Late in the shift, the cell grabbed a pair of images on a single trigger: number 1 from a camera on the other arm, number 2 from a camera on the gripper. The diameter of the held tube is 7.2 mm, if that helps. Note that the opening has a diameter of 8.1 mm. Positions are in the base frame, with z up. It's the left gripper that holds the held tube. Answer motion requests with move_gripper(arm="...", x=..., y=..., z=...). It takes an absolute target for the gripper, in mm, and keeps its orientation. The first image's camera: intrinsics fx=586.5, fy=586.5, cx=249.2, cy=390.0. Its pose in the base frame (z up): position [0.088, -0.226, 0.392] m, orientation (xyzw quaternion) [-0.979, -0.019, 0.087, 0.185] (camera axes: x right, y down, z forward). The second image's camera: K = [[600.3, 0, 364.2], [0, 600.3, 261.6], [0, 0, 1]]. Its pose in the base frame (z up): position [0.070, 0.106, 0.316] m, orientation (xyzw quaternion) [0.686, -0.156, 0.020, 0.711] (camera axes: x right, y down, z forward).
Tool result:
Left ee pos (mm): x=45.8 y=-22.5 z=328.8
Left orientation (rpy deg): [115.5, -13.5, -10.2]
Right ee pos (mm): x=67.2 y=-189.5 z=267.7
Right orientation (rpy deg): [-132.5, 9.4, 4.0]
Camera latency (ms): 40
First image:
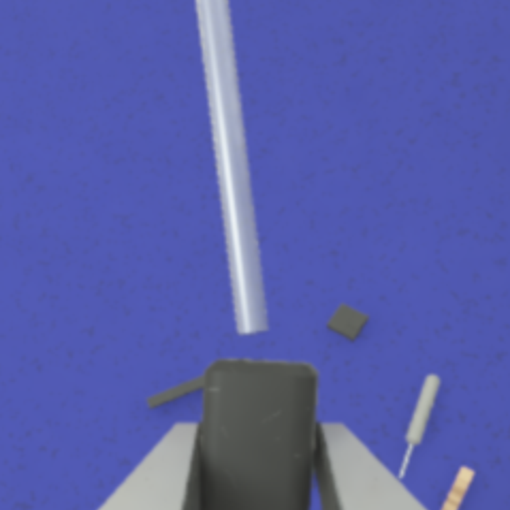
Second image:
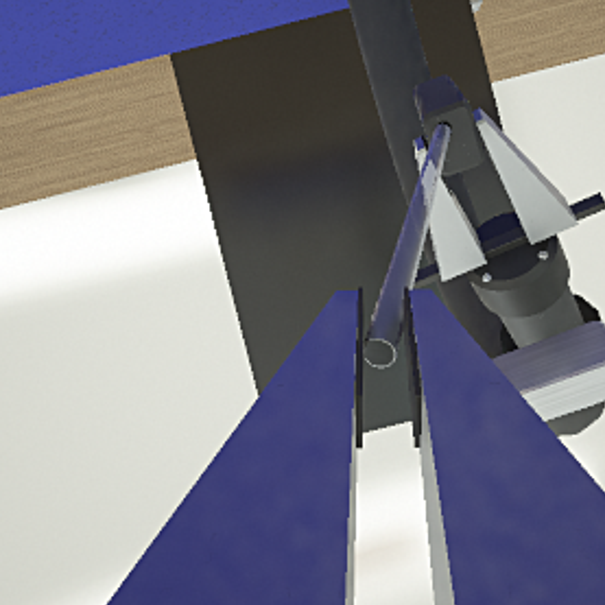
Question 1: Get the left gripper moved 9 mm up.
move_gripper(arm="left", x=45.8, y=-22.5, z=337.8)
